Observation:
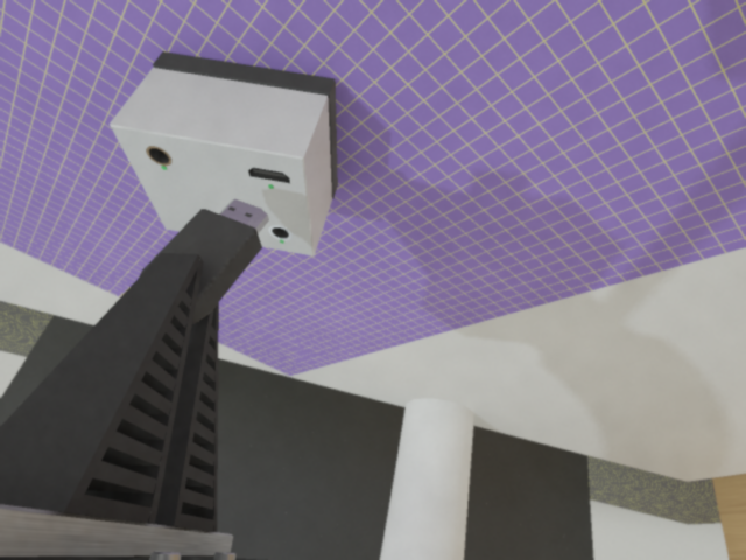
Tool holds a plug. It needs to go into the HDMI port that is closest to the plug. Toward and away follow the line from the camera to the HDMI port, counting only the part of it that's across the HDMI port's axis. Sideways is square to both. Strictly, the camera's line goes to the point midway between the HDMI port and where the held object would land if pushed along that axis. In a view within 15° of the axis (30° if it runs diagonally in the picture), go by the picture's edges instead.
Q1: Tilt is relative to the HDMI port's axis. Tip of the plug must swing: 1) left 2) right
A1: 1
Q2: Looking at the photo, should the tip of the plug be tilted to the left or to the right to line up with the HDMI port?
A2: To the left.
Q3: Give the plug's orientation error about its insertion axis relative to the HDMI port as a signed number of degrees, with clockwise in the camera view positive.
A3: -4°
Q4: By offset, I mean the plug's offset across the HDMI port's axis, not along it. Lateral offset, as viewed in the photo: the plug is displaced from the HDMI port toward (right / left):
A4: Left
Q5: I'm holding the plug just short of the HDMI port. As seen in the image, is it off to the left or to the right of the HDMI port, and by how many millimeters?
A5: To the left, 1.3 mm
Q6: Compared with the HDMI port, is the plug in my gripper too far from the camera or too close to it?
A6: It's too far from the camera.
